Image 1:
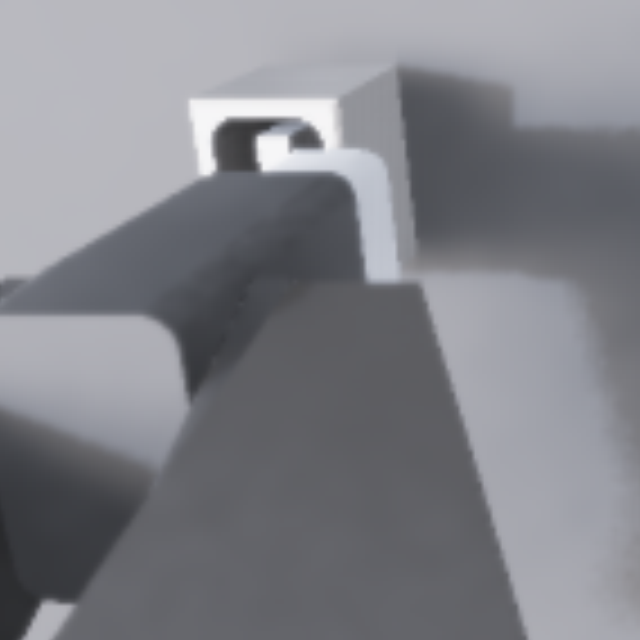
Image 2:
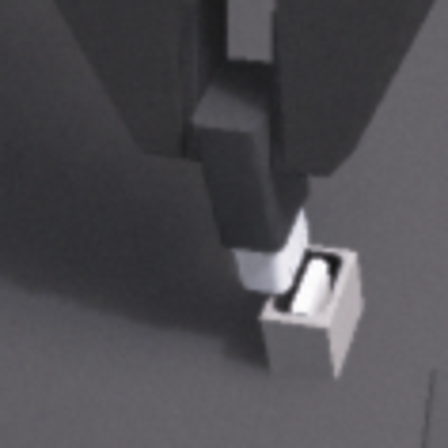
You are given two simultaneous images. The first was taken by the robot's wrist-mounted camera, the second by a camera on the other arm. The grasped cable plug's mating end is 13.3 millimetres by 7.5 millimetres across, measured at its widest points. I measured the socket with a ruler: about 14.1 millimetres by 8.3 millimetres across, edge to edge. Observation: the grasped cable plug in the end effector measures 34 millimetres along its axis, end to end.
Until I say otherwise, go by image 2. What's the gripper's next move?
Move the grasped cable plug 4.4 mm to the right and 3.6 mm nearer to the camera. Then slide it straight in.
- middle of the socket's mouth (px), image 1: (277,209)
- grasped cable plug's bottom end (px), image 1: (344,237)
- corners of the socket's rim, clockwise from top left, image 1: (206,116), (321,116), (345,297), (236,298)
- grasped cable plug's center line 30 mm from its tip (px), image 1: (134,428)
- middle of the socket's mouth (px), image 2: (308,282)
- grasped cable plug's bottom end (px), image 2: (276,261)
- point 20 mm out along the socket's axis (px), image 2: (293,189)
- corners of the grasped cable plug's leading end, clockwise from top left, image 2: (266,229), (311,234), (286,295), (239,288)
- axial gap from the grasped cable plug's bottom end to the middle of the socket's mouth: 2.2 mm
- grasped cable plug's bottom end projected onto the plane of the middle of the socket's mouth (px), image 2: (277,271)
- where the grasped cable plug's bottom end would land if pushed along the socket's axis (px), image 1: (354,228)
